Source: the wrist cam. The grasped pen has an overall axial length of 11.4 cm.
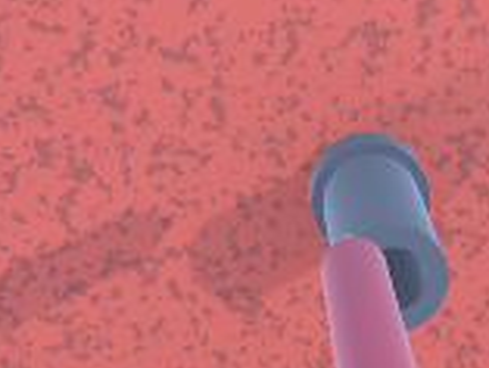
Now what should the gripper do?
Move the grasped pen 5.1 mm right and 10.4 mm farther from the camera. Then slide it straight in.
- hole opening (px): [392, 279]
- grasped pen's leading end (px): [346, 235]
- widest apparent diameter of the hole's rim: 67 px
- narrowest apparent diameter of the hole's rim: 63 px
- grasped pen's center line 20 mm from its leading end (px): [356, 283]
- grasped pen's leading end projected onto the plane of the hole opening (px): [343, 222]
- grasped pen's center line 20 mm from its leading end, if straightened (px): [356, 283]
